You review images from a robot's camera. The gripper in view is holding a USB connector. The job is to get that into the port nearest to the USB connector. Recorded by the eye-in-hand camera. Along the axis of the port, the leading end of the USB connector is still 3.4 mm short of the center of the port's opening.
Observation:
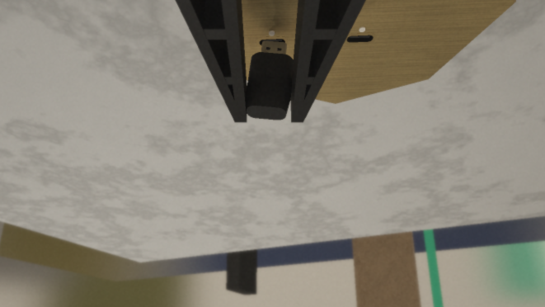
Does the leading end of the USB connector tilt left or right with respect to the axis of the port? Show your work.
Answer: Leading end at [274, 43]
20 mm back along its center line: [268, 93]
If it were straight, that would be at [275, 95]
The difference has a component of 6.5 px left
At about 3.19 px/mm, that's 6.5 / 3.19 = 2.0 mm
Its tail end leans asin(2.0 / 20) = 6° that way, so its leading end points right
So: Right
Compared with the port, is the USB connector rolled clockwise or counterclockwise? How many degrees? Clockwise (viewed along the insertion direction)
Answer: Clockwise, 3°
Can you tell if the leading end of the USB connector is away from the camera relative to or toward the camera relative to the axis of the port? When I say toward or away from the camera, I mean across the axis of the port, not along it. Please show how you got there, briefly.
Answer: Leading end at [274, 43], port at [272, 42]
Gap along the axis ≈ 3.4 mm
Pushed straight in, it lands at [274, 35]
Its miss has a component of 6.7 px toward the camera
Scale that way ≈ 2.22 px/mm
Offset = 6.7 / 2.22 = 3.0 mm
So: Toward
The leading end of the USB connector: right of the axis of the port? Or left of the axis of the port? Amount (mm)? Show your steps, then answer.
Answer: Leading end at [274, 43], port at [272, 42]
Gap along the axis ≈ 3.4 mm
Pushed straight in, it lands at [274, 35]
Its miss has a component of 2.4 px right
Scale that way ≈ 2.97 px/mm
Offset = 2.4 / 2.97 = 0.8 mm
So: Right, 0.8 mm
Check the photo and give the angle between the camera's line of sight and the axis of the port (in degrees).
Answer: 48°
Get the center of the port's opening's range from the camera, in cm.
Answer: 15.0 cm
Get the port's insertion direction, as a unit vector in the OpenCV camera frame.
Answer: [0.00, -0.95, 0.31]
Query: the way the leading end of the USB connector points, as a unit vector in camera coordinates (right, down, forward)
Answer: [0.10, -0.93, 0.34]
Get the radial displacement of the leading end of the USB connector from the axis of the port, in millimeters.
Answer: 3.1 mm
